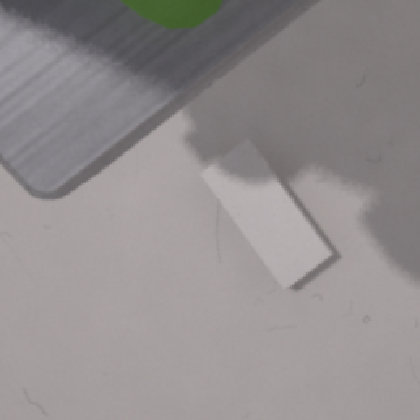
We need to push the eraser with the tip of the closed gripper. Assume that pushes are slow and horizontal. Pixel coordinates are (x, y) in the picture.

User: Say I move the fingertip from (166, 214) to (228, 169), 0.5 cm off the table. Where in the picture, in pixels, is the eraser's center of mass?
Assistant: (268, 214)

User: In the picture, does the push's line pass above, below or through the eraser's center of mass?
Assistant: Above it

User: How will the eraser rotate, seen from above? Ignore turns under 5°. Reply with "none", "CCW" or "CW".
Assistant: CW
